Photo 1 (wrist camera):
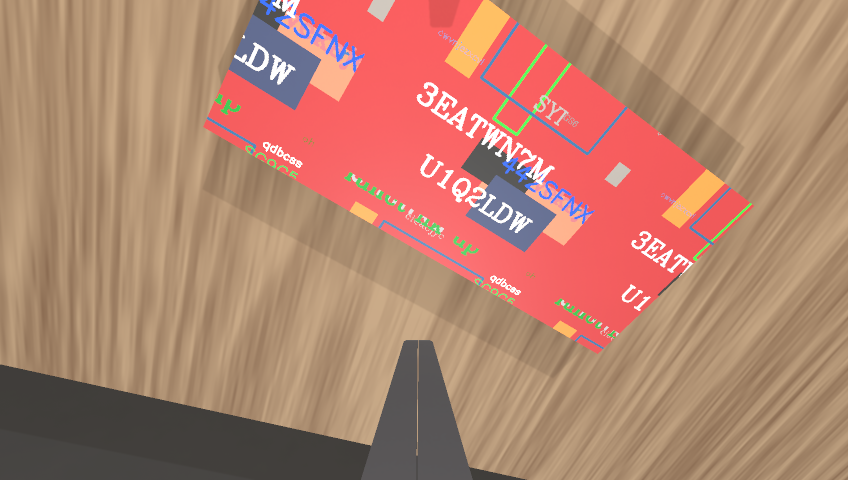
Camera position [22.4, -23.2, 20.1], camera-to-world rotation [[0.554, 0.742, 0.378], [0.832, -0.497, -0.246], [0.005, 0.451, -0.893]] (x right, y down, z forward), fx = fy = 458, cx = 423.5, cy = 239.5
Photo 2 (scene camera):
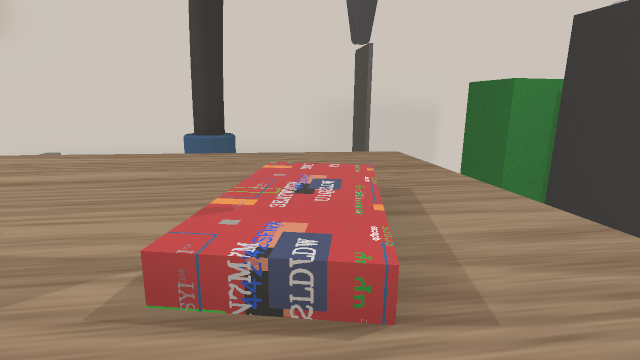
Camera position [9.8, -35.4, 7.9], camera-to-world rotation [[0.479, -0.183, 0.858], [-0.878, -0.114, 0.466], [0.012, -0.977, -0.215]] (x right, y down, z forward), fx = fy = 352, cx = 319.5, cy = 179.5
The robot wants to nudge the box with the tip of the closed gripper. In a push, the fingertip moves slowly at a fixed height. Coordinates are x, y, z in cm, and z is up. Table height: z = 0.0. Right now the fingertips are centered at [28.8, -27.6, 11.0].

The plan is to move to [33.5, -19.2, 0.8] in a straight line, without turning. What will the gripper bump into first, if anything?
The box
